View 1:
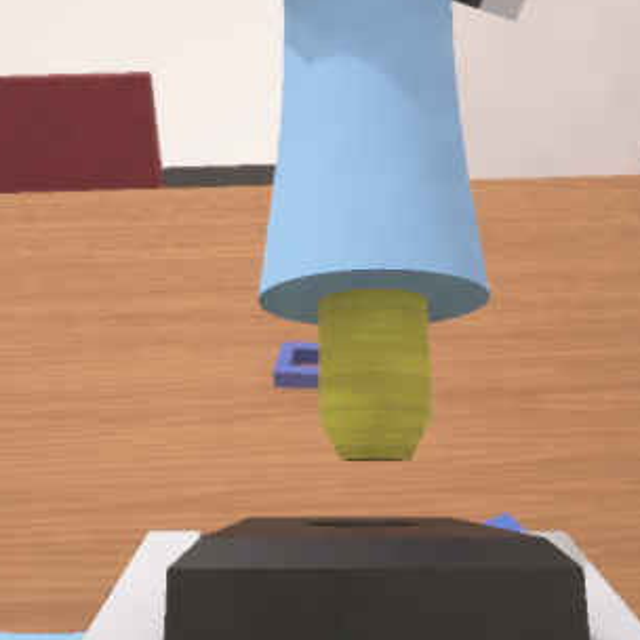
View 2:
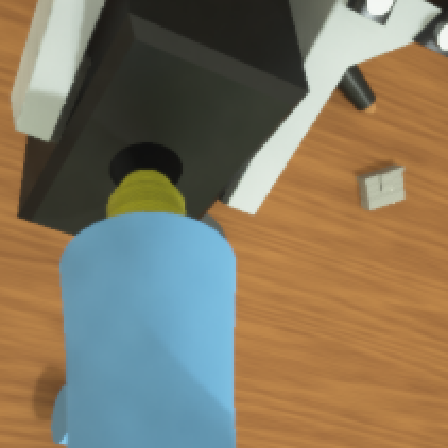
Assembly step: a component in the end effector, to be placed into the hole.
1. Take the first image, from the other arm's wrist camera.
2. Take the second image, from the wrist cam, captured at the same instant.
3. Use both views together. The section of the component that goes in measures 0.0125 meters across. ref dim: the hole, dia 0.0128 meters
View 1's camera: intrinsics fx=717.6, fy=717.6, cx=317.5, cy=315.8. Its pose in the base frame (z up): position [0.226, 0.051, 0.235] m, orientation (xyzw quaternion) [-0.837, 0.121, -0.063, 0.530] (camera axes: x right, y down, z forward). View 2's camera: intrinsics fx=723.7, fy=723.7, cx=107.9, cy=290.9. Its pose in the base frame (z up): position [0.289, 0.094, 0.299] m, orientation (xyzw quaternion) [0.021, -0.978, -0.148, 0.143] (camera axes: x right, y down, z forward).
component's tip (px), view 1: (375, 459)
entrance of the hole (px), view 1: (361, 524)
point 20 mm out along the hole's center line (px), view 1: (359, 346)
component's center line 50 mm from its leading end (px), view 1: (367, 54)
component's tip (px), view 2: (145, 186)
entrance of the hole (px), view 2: (145, 170)
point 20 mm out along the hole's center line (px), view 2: (147, 260)
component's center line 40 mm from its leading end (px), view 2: (149, 404)
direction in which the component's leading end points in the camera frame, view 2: [0.02, -0.80, 0.59]
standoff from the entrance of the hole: 6.9 mm
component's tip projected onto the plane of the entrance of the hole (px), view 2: (145, 157)
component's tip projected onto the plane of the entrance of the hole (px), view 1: (376, 525)

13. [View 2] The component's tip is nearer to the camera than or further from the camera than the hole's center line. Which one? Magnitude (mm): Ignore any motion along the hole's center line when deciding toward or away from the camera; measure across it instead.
nearer, 2.9 mm

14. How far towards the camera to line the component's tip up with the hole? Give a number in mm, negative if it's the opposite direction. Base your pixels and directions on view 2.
-2.9
